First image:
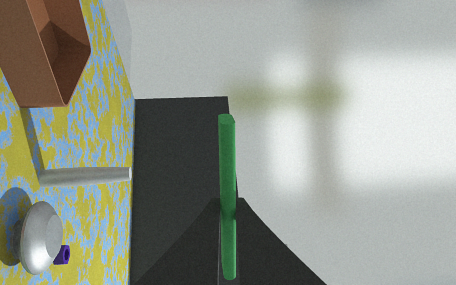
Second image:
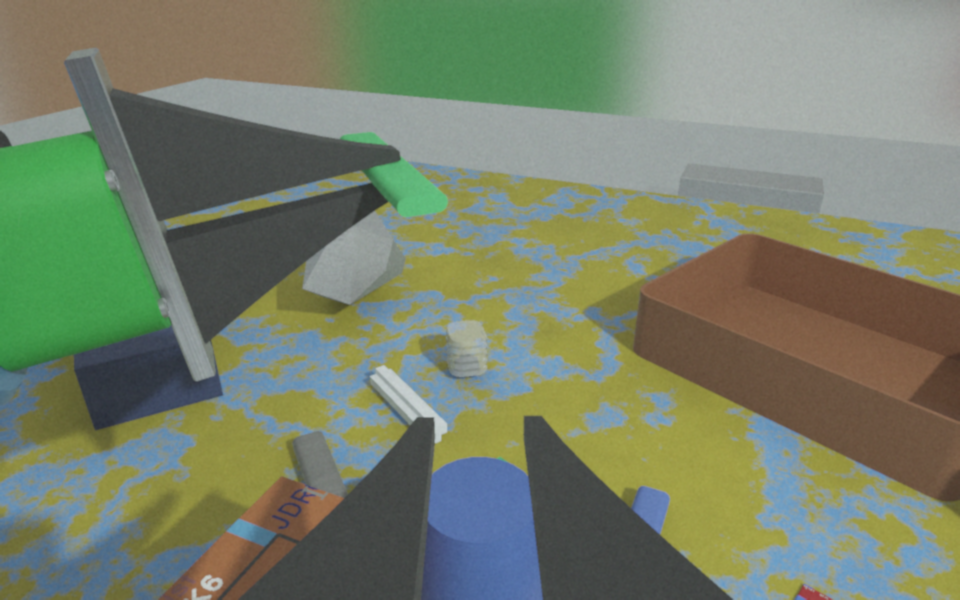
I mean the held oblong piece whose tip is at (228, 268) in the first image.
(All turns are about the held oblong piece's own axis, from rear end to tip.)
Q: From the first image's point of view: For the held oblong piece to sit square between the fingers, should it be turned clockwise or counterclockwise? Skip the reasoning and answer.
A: Clockwise
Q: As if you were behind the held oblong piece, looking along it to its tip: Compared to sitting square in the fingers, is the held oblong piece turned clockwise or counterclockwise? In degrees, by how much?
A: Counterclockwise, 7°
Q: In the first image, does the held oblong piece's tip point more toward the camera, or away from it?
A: Away
